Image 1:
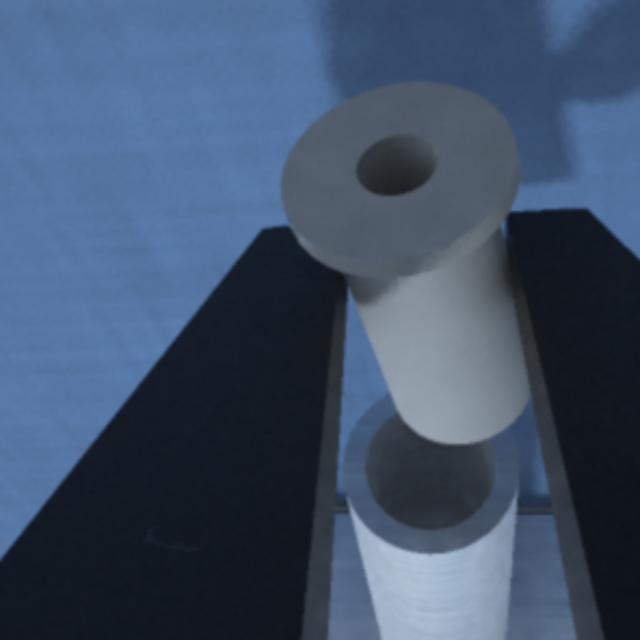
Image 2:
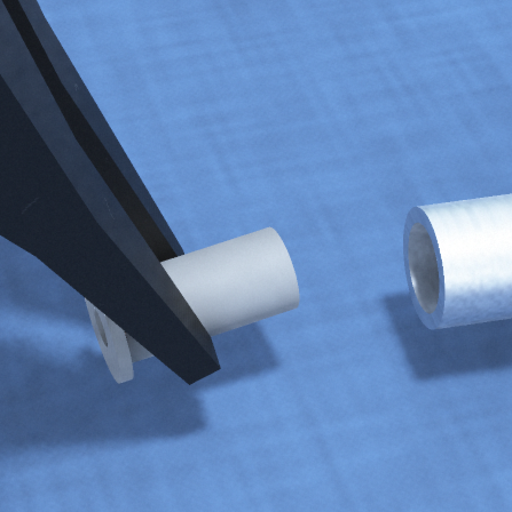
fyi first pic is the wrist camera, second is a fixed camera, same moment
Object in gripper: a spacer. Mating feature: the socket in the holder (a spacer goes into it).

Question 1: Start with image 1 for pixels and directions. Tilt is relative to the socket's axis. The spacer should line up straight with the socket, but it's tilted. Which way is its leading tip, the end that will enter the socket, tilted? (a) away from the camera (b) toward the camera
b
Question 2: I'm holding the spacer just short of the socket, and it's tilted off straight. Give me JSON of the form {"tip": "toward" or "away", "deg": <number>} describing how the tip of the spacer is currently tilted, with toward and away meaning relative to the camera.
{"tip": "toward", "deg": 6}
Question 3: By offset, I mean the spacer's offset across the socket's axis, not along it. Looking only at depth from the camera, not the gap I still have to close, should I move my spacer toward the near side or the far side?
Toward the far side.
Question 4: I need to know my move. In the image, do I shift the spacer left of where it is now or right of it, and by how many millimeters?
Left of it, 3.6 mm
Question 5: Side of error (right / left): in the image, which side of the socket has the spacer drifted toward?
Right
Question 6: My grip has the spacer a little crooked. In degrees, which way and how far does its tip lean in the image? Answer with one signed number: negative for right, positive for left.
-9°
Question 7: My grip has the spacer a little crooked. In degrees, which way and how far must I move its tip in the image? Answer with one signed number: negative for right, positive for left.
9°
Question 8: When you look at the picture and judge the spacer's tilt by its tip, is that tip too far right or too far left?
The tip is too far right.
